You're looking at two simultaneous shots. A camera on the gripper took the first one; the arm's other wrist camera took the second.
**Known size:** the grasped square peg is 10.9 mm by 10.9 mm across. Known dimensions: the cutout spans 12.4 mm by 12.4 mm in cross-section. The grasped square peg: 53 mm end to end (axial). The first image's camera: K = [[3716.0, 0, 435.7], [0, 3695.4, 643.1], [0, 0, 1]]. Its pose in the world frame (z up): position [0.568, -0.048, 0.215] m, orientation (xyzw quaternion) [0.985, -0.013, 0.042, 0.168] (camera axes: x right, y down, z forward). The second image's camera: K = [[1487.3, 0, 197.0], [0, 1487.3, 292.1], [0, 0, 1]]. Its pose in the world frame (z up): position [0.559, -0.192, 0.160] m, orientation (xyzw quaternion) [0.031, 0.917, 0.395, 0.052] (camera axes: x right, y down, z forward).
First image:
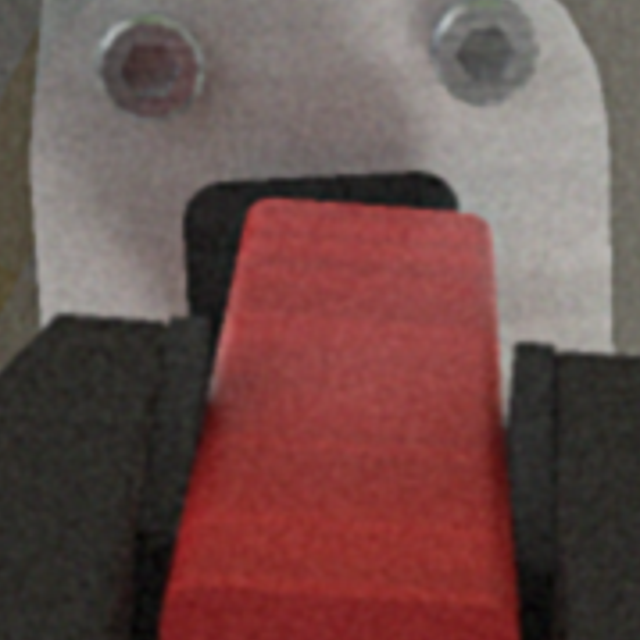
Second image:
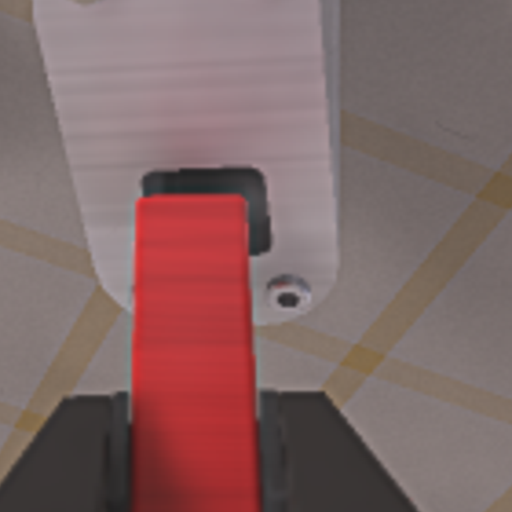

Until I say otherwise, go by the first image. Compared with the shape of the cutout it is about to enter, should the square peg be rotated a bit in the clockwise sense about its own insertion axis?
No

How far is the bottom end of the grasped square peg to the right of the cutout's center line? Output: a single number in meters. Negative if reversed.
0.0015
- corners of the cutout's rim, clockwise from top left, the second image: (138, 170), (263, 165), (274, 255), (155, 259)
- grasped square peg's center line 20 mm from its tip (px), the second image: (194, 390)
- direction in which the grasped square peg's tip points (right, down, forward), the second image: [-0.02, -0.72, 0.69]
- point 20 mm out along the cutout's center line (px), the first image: (355, 433)

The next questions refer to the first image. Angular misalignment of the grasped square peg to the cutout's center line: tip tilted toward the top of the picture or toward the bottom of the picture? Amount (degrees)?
0.3° up
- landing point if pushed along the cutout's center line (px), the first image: (358, 308)
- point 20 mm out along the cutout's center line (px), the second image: (193, 364)
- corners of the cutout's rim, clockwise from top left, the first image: (179, 183), (458, 168), (467, 435), (195, 450)
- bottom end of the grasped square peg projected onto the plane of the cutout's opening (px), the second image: (193, 214)
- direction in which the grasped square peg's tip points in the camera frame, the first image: [0.00, -0.34, 0.94]
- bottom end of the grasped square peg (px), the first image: (362, 325)
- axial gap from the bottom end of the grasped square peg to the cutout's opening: 0.0031 m
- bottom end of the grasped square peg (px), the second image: (191, 236)
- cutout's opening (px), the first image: (325, 311)
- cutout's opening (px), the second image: (207, 213)
